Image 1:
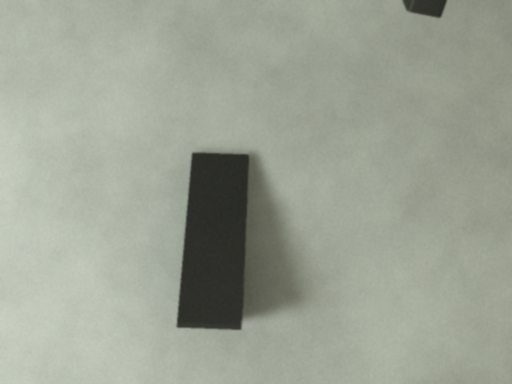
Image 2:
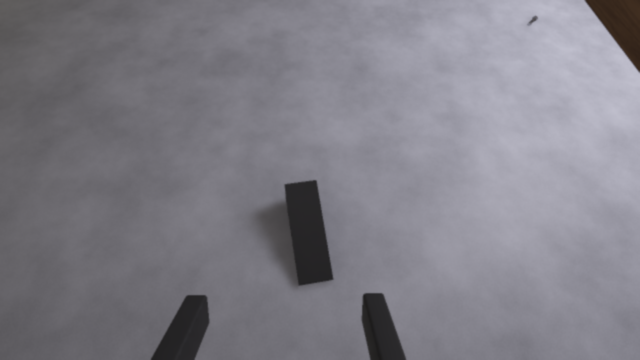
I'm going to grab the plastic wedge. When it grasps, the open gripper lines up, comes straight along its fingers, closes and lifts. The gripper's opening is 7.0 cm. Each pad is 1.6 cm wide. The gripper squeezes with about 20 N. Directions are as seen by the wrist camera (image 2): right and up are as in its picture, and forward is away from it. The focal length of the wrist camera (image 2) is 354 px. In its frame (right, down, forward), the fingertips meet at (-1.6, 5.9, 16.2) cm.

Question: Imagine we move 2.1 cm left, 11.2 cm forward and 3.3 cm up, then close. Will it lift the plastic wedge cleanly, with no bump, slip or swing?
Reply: No.
